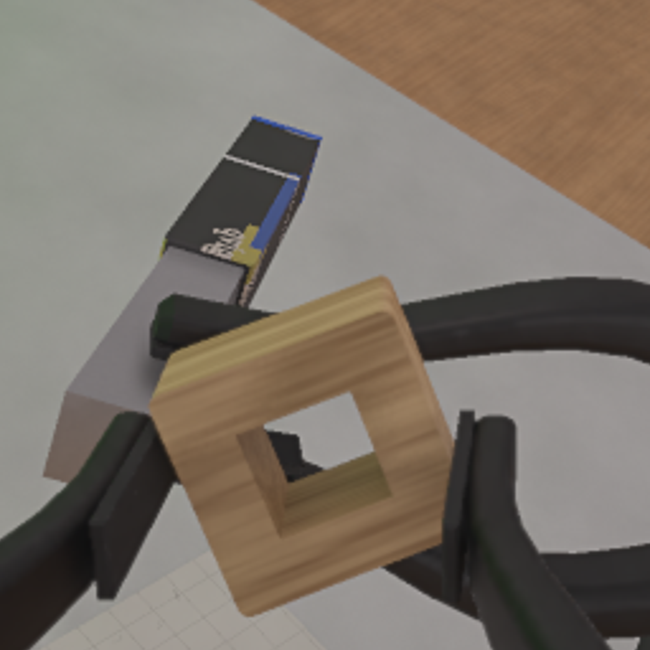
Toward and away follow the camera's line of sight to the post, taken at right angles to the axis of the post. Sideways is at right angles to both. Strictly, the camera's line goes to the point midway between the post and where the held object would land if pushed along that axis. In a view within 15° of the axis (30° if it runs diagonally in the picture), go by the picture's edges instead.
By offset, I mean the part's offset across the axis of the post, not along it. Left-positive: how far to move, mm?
27.1 mm
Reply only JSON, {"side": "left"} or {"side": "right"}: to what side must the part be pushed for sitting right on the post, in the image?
{"side": "left"}
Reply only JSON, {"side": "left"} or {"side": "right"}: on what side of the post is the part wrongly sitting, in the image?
{"side": "right"}
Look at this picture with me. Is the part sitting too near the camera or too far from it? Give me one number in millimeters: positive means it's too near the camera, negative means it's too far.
+21.2 mm
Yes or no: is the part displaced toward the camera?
Yes
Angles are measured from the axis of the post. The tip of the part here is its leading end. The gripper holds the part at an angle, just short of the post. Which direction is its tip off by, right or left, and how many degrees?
Left, 3 degrees
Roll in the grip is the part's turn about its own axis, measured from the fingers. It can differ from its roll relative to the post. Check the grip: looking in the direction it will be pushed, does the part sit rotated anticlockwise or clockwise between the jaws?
It sits rotated anticlockwise between the jaws.
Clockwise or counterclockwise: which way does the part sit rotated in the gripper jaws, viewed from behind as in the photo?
Counterclockwise
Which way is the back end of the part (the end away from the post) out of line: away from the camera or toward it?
Toward it
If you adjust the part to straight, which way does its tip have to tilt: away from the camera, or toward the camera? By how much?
Toward the camera, 8 degrees
